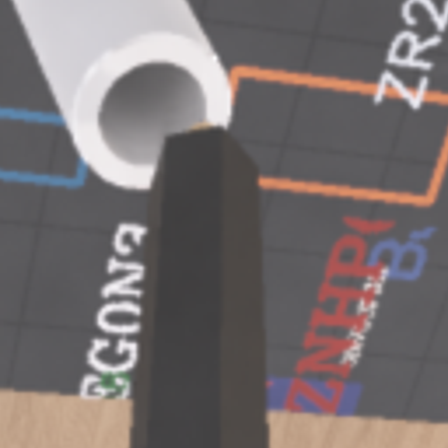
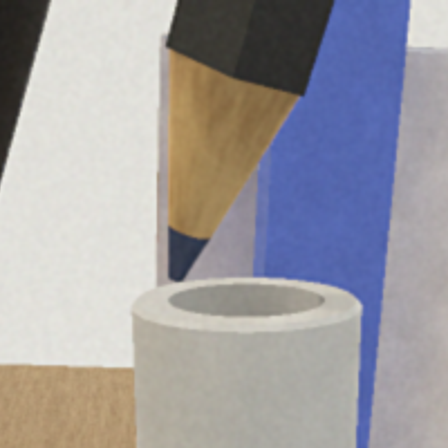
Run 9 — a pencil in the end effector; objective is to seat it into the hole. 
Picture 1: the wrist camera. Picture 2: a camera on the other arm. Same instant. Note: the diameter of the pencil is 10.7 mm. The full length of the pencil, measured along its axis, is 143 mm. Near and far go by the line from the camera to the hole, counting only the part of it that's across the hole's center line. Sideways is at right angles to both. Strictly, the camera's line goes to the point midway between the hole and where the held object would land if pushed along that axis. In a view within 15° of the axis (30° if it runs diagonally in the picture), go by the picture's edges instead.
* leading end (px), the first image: (204, 125)
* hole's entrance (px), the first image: (153, 115)
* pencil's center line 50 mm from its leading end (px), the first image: (200, 334)
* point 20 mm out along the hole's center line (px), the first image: (204, 220)
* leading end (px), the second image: (175, 279)
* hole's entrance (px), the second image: (246, 299)
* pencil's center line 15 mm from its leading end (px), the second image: (239, 59)
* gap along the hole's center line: 1.5 mm
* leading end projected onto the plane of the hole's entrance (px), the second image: (175, 301)
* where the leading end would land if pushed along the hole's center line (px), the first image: (201, 117)

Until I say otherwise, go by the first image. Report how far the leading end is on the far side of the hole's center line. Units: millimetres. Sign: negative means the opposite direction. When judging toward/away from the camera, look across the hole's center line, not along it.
2.9

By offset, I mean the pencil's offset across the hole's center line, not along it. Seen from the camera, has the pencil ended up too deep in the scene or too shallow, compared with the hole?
Too deep

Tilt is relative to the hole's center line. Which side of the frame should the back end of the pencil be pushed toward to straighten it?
Right

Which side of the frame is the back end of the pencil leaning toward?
Left

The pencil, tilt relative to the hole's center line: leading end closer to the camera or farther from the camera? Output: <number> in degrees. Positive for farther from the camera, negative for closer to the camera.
16

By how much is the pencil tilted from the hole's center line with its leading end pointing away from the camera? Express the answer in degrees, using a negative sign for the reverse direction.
16

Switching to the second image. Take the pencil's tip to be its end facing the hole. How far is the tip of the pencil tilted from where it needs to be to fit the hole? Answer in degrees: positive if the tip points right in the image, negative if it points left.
-18°

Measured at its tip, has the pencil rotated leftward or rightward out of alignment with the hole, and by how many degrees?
Leftward, 18°
